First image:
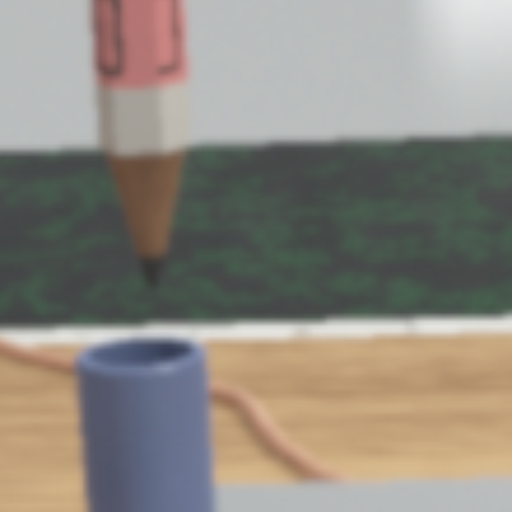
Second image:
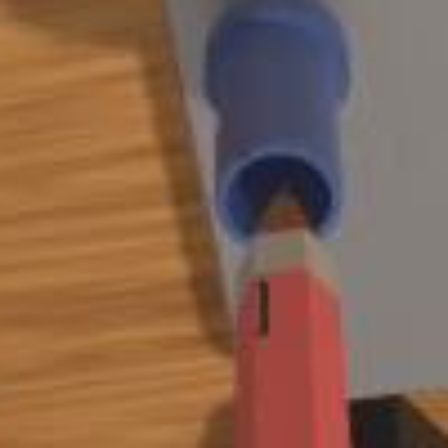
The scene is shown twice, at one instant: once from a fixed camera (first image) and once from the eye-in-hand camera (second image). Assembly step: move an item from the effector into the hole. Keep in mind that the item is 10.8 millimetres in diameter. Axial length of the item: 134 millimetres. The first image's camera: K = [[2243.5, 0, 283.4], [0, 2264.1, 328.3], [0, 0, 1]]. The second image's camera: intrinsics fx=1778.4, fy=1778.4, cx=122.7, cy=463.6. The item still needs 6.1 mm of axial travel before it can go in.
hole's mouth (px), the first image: (140, 352)
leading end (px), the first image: (153, 288)
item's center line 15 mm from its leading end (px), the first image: (146, 160)
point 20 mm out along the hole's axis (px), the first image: (129, 180)
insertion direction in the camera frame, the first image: [0.05, 0.97, 0.25]
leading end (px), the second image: (282, 188)
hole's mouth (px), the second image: (278, 200)
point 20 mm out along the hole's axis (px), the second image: (280, 296)
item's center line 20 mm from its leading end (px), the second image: (286, 286)
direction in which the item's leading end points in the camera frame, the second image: [0.05, -0.63, 0.77]
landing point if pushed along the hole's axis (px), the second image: (282, 160)
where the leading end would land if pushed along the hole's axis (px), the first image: (156, 339)

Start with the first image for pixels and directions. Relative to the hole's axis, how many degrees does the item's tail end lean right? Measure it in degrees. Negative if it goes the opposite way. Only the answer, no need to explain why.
1

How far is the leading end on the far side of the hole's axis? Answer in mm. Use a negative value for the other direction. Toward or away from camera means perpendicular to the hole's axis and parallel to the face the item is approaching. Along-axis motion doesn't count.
5.0

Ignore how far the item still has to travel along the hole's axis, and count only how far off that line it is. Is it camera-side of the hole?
No.
